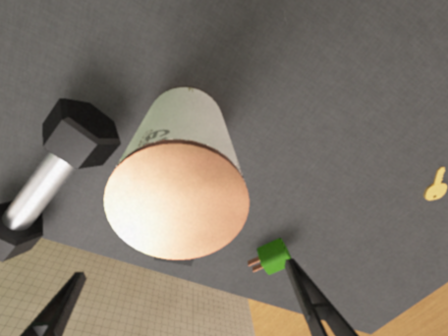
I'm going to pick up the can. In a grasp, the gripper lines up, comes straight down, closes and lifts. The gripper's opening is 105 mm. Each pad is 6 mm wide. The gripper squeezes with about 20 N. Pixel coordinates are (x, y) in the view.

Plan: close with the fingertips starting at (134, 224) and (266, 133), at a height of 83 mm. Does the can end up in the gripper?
Yes
